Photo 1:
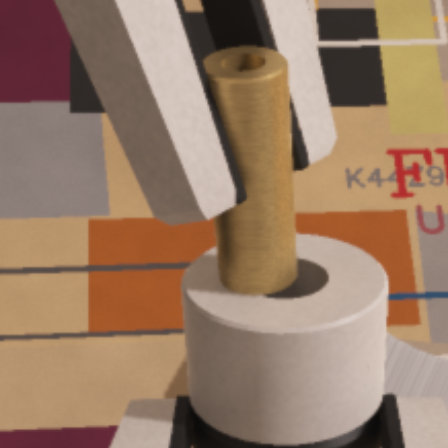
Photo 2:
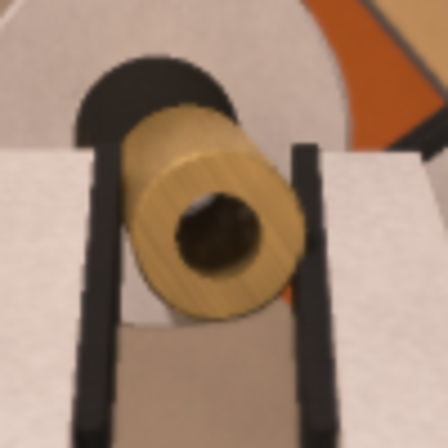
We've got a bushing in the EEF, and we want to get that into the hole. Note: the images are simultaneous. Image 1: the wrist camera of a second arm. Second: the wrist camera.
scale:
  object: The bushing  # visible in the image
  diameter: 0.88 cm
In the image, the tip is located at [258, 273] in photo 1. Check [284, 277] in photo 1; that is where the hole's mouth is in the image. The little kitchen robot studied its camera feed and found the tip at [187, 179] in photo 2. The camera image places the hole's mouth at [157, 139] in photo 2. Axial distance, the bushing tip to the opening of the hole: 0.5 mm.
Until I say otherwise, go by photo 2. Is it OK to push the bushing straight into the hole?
Not yet. Tilt the bushing's back end 4 deg left, pivoting on its tip. Move the bushing 2 mm left and 2 mm up in the image. Then guide it straight in.
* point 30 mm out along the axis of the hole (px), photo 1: [281, 1]
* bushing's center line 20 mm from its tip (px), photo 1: [246, 103]
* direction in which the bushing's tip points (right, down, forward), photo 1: [0.03, 0.75, 0.66]
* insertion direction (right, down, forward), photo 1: [0.00, 0.80, 0.60]
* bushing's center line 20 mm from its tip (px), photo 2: [212, 225]
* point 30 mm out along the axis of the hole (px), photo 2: [144, 212]
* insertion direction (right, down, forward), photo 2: [-0.03, -0.16, 0.99]
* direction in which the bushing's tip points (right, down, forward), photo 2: [-0.10, -0.15, 0.98]
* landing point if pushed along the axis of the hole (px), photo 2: [187, 178]
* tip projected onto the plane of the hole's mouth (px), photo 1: [258, 277]
